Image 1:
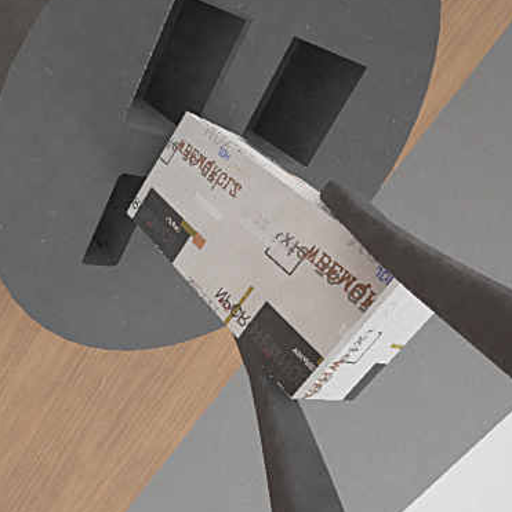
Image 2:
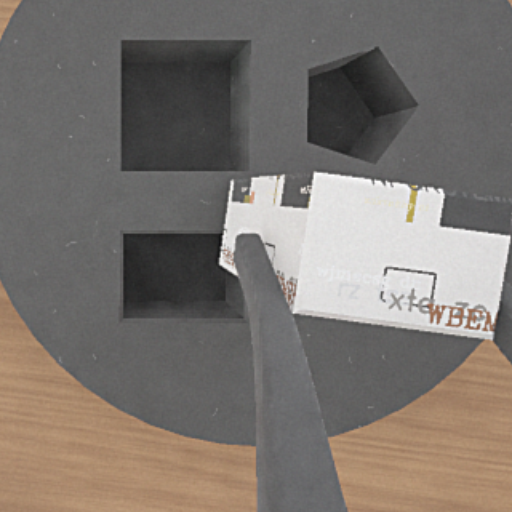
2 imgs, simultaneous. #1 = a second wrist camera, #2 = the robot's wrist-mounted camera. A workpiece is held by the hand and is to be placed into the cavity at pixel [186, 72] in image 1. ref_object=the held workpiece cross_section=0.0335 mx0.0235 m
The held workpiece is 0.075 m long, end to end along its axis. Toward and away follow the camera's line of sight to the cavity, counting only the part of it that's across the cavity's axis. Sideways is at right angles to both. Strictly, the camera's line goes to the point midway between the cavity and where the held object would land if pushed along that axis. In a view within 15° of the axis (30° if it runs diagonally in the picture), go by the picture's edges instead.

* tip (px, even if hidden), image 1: (182, 172)
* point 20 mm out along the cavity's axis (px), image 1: (231, 100)
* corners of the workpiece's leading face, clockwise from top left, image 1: (185, 114), (234, 137), (179, 223), (129, 208)
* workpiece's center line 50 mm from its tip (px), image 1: (294, 272)
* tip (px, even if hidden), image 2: (284, 229)
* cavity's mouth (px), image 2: (184, 276)
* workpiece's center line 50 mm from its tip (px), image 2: (350, 244)
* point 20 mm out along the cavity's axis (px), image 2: (193, 287)
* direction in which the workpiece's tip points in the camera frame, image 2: [0.00, -0.06, 1.00]
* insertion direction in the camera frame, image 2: [0.00, -0.06, 1.00]
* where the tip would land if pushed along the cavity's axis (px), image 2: (283, 229)
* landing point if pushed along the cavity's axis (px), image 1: (179, 171)
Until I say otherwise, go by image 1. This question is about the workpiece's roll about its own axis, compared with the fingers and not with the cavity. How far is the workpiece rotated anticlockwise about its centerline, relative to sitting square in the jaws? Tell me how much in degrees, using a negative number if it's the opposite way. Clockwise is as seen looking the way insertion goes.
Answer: -8
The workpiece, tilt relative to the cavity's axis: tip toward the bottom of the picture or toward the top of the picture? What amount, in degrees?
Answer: 0°
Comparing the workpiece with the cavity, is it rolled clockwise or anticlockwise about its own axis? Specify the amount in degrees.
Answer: clockwise, 8°
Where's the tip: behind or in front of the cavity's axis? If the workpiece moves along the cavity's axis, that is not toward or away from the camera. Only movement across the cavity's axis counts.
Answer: behind
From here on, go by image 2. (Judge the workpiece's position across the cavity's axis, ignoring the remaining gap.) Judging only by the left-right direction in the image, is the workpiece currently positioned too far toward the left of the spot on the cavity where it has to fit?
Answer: No
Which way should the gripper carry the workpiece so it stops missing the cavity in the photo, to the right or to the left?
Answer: It should carry it to the left.
